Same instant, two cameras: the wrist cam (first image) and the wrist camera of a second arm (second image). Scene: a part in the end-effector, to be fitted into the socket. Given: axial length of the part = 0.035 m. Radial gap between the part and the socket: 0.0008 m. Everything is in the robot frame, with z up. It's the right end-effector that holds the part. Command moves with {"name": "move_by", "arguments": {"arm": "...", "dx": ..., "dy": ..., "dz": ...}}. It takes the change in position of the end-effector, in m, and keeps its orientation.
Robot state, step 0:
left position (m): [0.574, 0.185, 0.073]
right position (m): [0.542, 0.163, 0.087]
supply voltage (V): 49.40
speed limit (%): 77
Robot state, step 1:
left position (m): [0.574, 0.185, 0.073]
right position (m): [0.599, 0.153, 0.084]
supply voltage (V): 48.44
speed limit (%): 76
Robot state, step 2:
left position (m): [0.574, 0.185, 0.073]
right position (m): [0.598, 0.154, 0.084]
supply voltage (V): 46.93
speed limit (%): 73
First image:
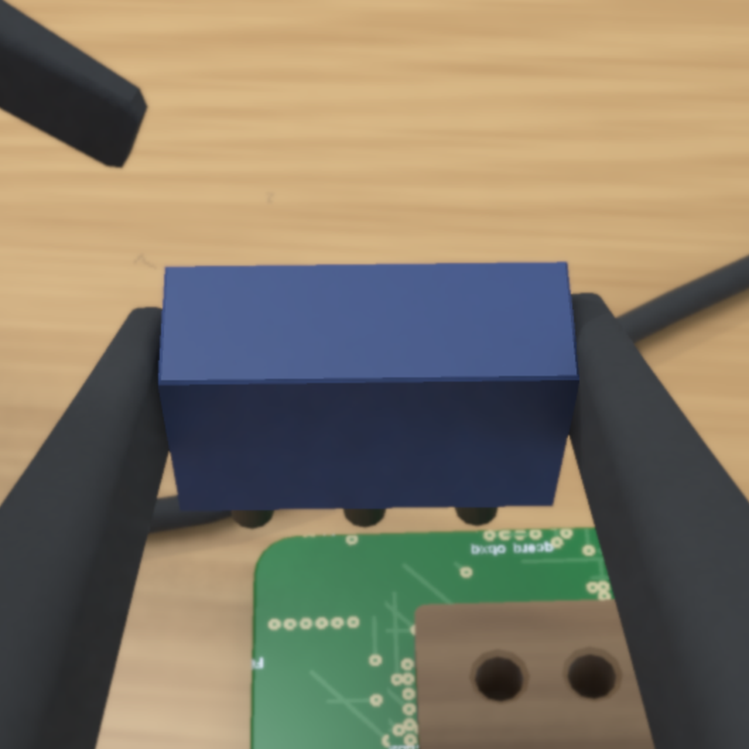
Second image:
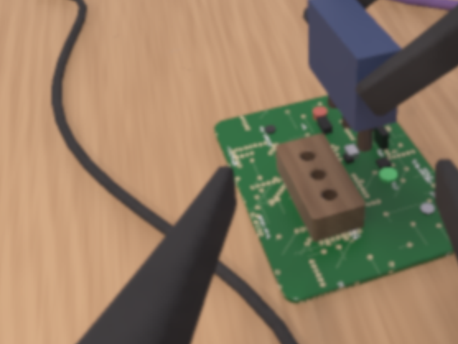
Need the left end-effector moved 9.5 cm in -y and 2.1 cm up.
{"name": "move_by", "arguments": {"arm": "left", "dx": 0.000, "dy": -0.095, "dz": 0.021}}
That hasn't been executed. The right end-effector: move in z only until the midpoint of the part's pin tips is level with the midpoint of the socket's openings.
{"name": "move_by", "arguments": {"arm": "right", "dx": 0.000, "dy": 0.000, "dz": -0.045}}
